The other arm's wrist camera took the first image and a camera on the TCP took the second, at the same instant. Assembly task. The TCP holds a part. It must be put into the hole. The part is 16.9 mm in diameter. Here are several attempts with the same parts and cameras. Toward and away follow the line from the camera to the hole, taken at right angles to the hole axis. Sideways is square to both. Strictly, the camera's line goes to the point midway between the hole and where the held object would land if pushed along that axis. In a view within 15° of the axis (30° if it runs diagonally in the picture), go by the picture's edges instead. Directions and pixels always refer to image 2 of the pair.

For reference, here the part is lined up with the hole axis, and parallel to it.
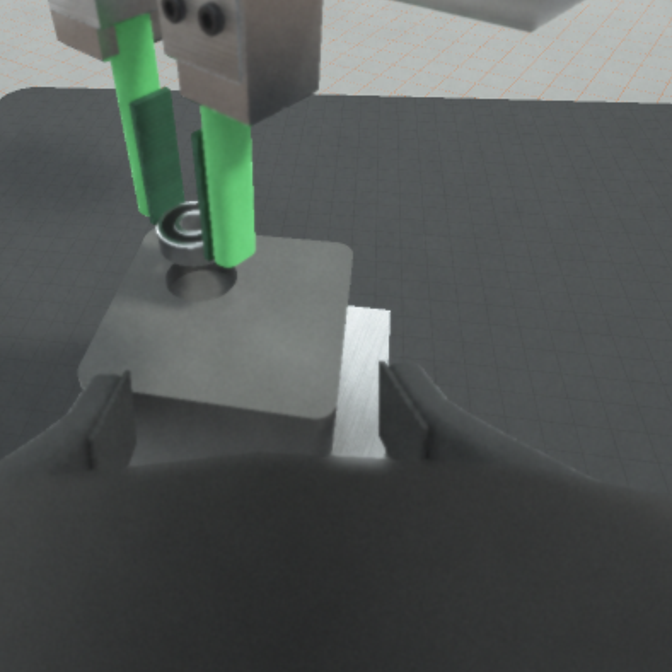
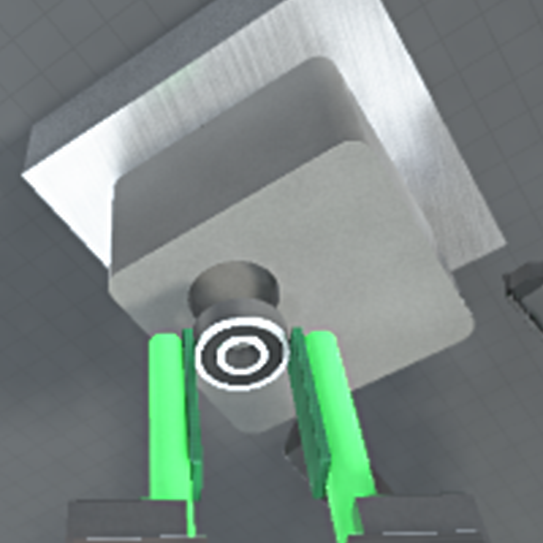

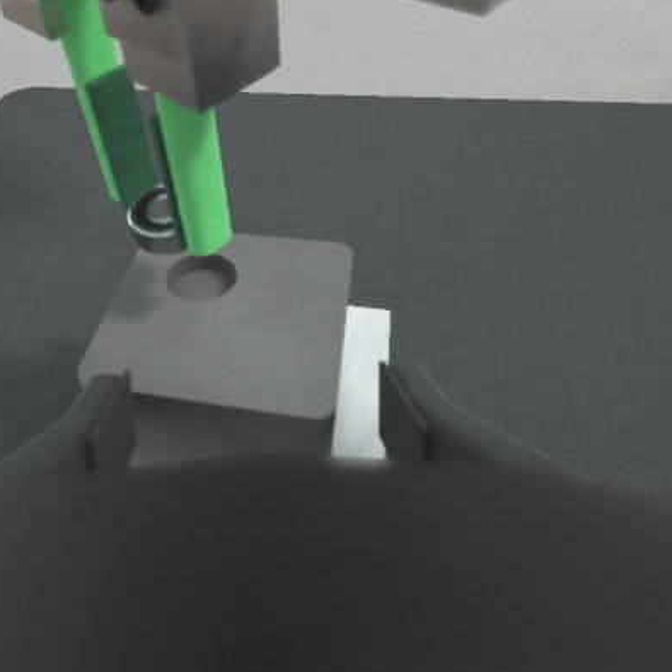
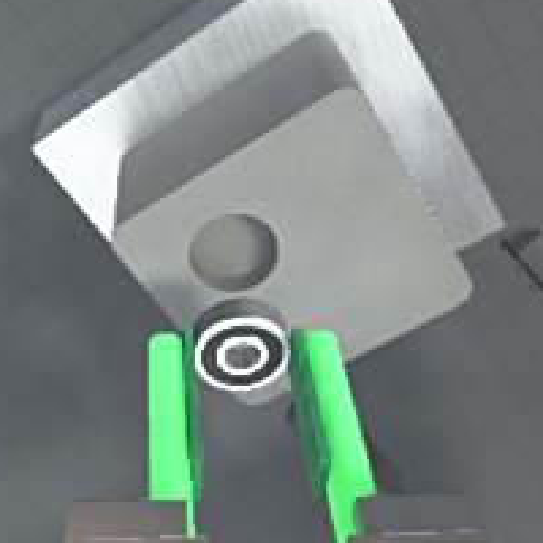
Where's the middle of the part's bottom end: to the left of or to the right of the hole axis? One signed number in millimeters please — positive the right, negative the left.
-1.0
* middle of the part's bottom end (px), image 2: (239, 335)
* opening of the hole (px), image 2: (234, 254)

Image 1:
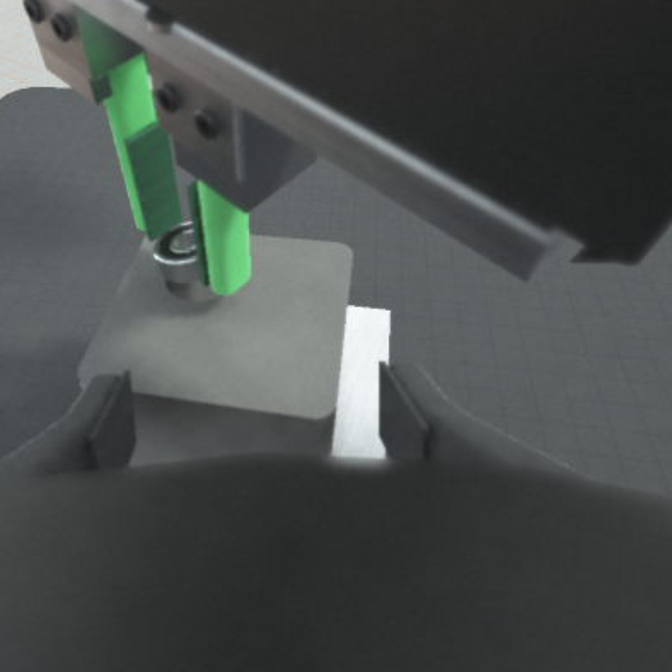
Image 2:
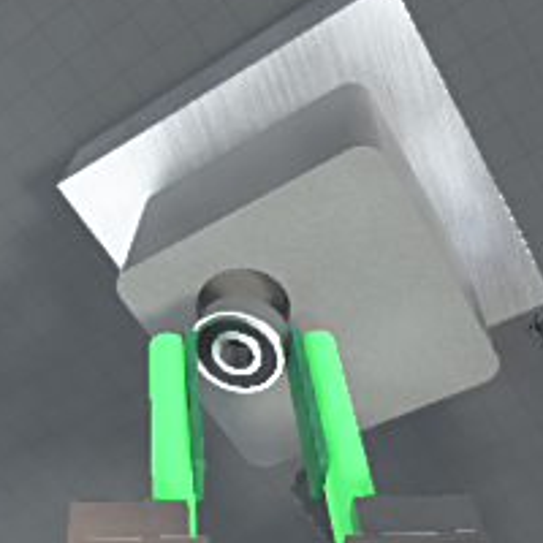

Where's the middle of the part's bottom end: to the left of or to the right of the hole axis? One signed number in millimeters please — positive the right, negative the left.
0.7
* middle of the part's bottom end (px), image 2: (244, 336)
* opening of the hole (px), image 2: (242, 309)

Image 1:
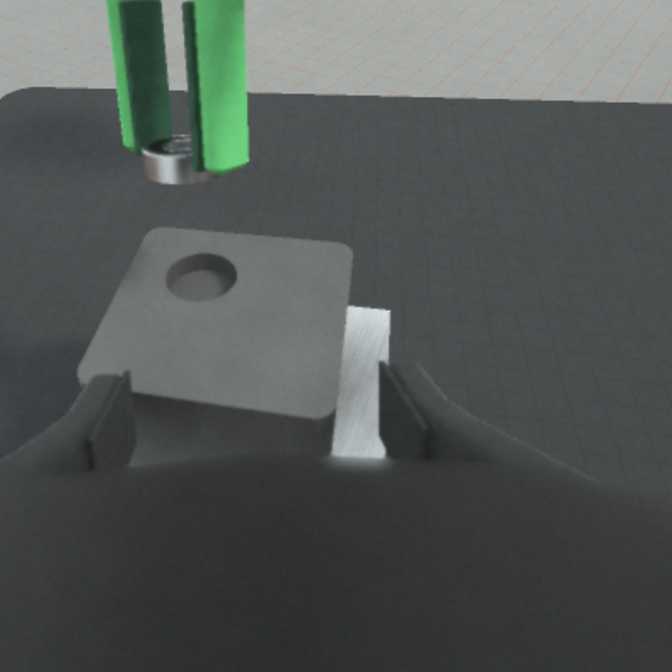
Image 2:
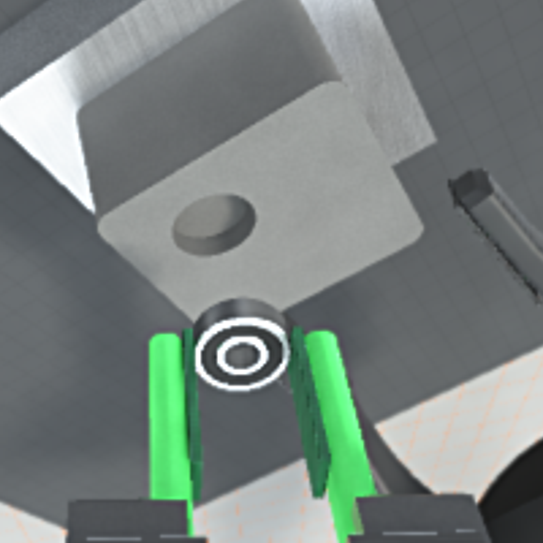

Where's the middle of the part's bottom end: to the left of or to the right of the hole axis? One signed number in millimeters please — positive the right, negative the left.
-1.8
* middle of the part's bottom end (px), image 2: (239, 335)
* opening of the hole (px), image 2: (214, 226)

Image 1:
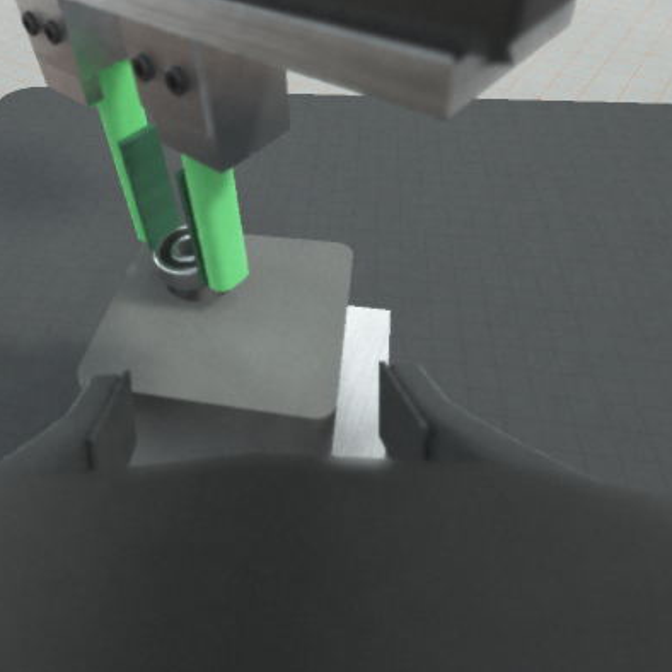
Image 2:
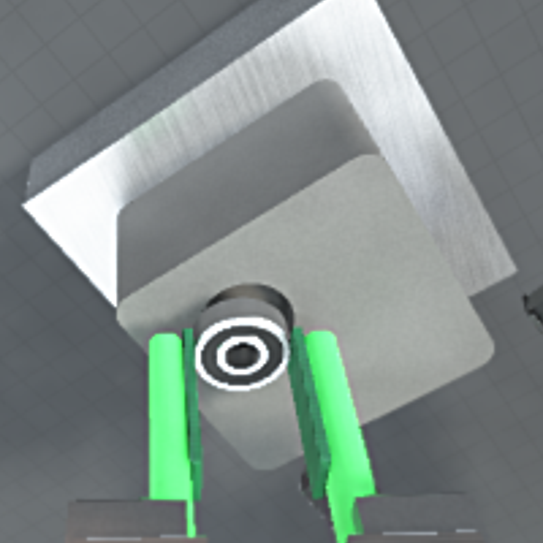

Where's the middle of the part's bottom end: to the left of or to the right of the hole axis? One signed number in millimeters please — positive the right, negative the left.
-1.7
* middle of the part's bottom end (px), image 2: (239, 335)
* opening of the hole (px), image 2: (246, 323)

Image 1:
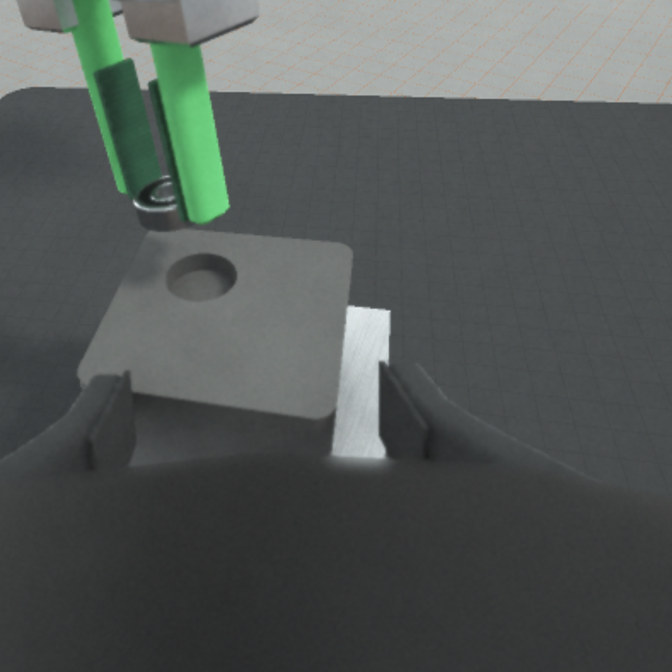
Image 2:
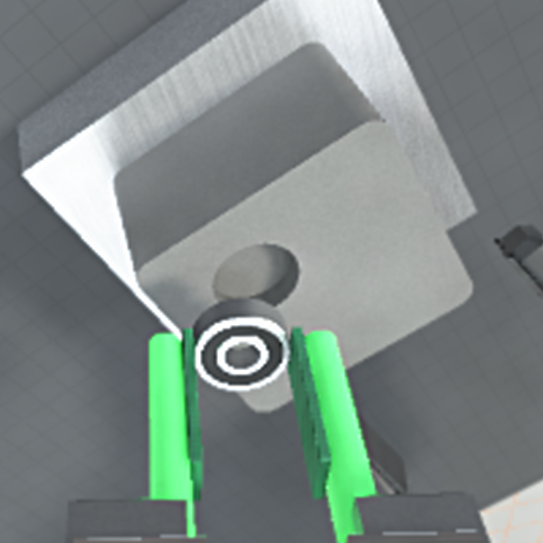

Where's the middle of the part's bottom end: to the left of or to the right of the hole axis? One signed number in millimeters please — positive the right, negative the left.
-6.6
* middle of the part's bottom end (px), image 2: (239, 335)
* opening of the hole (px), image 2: (256, 280)
